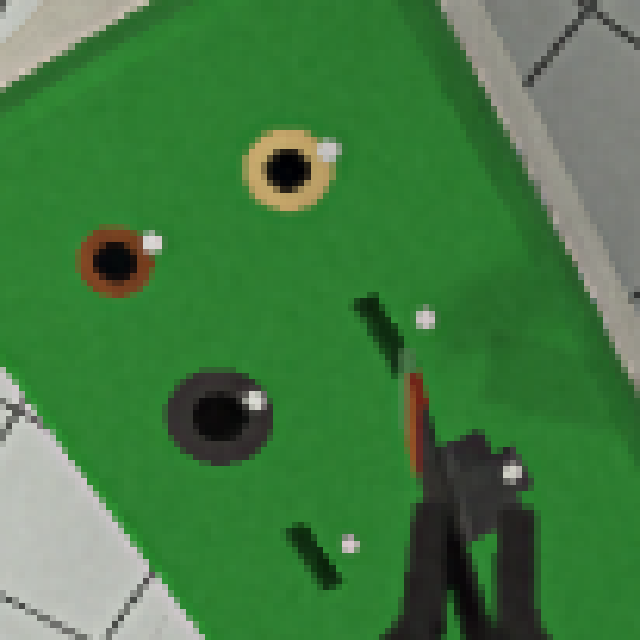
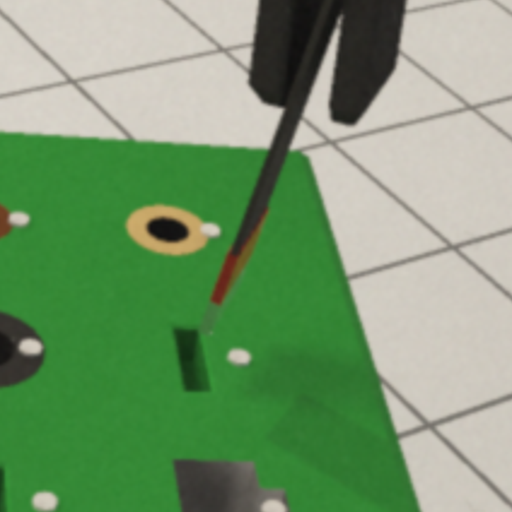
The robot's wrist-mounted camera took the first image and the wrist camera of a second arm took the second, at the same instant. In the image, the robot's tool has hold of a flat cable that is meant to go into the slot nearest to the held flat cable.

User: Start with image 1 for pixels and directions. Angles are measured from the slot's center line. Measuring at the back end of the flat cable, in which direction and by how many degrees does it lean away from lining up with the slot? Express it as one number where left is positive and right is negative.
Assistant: -8°

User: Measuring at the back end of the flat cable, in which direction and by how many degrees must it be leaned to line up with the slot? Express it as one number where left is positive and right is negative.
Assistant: +8°

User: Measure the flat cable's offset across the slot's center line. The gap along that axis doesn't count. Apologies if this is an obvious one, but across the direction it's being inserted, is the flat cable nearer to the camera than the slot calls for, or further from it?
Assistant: further

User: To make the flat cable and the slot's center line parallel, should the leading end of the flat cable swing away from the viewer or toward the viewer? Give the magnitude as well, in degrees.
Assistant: 6 degrees away

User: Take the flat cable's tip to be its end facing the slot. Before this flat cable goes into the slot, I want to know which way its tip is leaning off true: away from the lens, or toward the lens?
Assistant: Toward the lens

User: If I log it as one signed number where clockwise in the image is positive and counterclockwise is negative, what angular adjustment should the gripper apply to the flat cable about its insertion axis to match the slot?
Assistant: -28°

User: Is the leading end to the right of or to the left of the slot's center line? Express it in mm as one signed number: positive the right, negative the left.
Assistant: 1.8

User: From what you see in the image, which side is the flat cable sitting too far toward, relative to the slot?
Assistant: The right
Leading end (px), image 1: (405, 383)
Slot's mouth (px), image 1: (386, 336)
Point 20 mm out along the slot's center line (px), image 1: (386, 432)
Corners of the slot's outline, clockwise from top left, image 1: (353, 304), (375, 294), (418, 366), (396, 376)
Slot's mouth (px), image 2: (192, 357)
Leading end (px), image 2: (219, 308)
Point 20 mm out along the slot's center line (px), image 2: (228, 178)
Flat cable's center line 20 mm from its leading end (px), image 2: (280, 145)
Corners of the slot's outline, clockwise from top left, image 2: (173, 325), (199, 327), (212, 390), (185, 389)
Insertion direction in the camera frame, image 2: [-0.15, 0.87, 0.46]
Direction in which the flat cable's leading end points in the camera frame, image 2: [-0.24, 0.78, 0.58]
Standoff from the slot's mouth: 7.4 mm
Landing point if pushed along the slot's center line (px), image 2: (205, 373)
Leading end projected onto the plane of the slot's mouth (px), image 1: (404, 349)

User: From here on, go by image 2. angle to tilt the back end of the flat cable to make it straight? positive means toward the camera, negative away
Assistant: -8°
